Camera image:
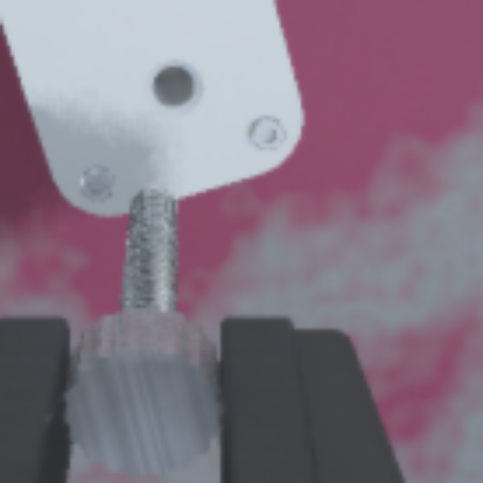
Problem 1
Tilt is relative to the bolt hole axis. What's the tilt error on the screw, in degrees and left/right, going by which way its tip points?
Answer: 5° right
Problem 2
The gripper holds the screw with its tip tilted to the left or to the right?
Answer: The tip is tilted to the right.
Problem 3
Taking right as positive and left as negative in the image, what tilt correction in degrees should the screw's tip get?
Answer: -5°
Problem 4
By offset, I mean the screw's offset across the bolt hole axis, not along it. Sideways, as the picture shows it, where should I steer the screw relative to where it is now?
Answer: Further right
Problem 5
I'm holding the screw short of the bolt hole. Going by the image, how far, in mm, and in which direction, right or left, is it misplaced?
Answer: 4 mm, left
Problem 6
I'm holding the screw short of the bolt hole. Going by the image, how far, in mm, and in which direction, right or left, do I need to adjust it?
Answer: 4 mm, right
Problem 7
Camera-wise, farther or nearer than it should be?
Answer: Farther
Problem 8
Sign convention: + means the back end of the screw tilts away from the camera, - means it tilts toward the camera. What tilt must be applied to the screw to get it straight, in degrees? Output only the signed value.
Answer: -7
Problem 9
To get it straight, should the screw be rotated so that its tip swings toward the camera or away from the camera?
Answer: Away from the camera
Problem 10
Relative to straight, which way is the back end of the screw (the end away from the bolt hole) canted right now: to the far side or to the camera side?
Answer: Far side
